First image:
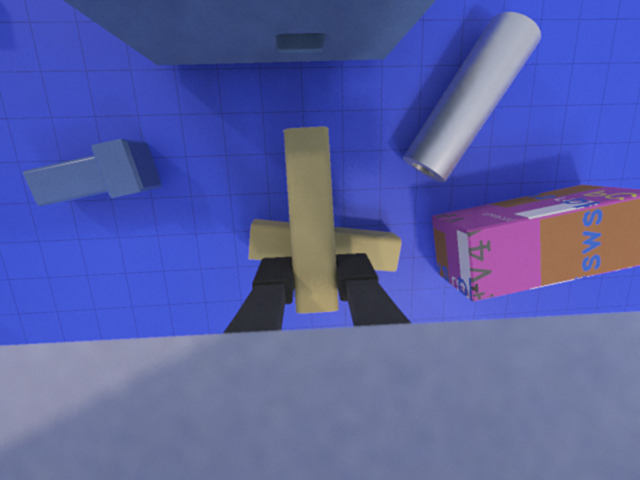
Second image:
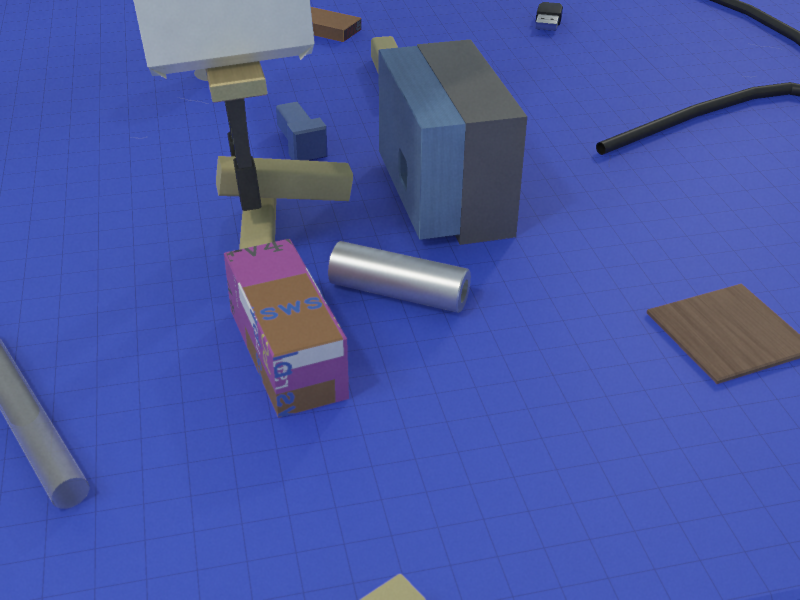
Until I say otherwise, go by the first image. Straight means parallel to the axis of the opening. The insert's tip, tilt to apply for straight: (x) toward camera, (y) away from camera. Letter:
x
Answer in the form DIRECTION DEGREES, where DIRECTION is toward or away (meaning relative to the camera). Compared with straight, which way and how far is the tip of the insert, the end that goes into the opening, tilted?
away 11
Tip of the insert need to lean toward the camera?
Yes
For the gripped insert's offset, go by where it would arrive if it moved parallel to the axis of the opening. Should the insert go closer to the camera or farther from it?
Closer
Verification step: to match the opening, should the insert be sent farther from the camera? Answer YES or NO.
NO
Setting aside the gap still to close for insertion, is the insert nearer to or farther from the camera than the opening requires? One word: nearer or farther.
farther
